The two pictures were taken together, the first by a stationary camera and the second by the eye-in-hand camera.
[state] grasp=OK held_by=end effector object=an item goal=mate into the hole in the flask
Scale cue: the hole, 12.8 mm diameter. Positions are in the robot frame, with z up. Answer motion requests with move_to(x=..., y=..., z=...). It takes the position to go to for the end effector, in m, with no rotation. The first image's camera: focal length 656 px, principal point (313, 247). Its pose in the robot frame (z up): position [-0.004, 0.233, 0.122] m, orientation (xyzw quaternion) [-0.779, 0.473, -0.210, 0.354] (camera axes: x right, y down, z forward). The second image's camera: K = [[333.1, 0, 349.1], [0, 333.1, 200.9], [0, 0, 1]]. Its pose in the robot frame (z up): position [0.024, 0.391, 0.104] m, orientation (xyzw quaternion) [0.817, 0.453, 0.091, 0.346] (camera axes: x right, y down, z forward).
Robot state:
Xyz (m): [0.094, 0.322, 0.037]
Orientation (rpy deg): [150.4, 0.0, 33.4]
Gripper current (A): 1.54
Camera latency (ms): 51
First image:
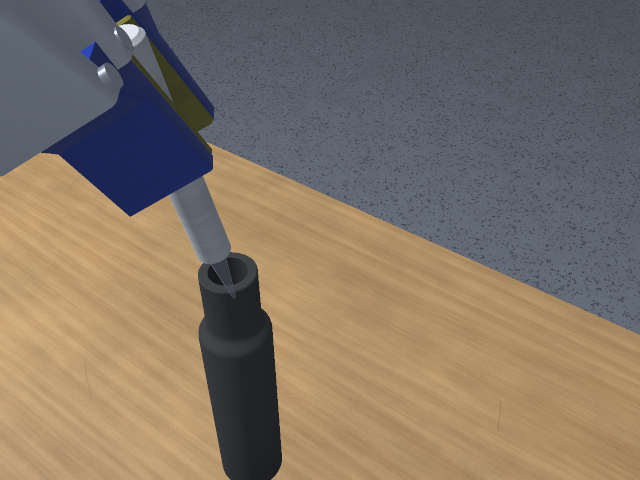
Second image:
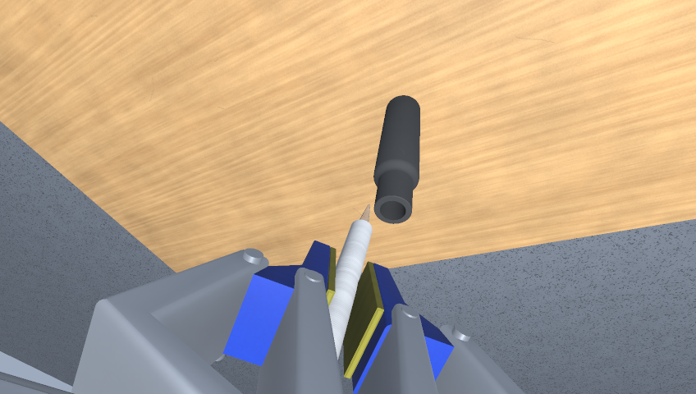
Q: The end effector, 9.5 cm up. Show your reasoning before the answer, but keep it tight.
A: Now at [0.094, 0.322, 0.037]
Move by [0.000, 0.000, 0.095]
x: 0.094 + 0.000 = 0.094
y: 0.322 + 0.000 = 0.322
z: 0.037 + 0.095 = 0.132
Answer: move_to(x=0.094, y=0.322, z=0.132)
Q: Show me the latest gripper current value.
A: 1.54 A
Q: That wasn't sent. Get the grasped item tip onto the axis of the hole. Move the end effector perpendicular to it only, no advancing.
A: move_to(x=0.103, y=0.330, z=0.037)
